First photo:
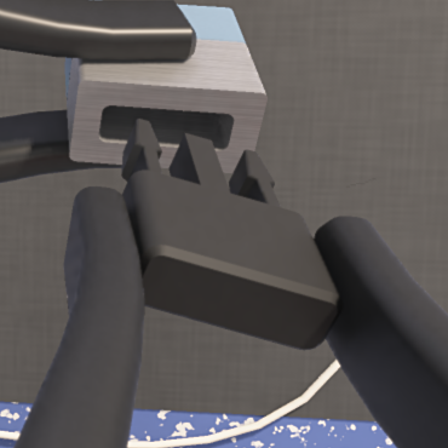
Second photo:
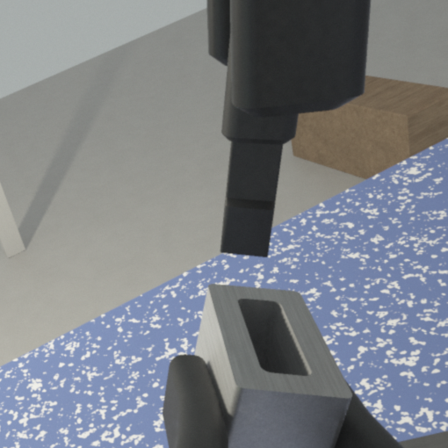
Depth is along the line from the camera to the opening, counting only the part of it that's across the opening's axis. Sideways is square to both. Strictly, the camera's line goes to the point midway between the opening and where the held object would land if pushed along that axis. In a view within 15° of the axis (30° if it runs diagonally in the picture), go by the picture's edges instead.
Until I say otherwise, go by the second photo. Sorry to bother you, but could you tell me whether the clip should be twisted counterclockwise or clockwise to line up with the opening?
Counterclockwise
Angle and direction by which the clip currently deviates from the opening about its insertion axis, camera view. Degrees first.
13° clockwise
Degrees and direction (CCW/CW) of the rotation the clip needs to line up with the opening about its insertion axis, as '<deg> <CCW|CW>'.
13 CCW
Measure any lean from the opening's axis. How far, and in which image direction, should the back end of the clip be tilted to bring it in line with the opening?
5° to the right
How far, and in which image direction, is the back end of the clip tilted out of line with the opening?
5° to the left
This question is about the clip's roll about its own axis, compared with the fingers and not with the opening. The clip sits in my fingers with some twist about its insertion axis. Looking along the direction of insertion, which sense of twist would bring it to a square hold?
Counterclockwise
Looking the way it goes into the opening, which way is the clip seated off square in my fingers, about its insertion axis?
Clockwise
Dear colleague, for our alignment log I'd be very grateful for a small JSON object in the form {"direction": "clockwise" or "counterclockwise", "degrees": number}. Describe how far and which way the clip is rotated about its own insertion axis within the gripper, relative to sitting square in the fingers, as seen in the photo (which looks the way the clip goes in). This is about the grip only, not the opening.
{"direction": "clockwise", "degrees": 10}
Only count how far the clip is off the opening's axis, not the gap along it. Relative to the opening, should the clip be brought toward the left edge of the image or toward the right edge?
It should be brought toward the right edge.
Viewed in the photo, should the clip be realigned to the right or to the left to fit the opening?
Right
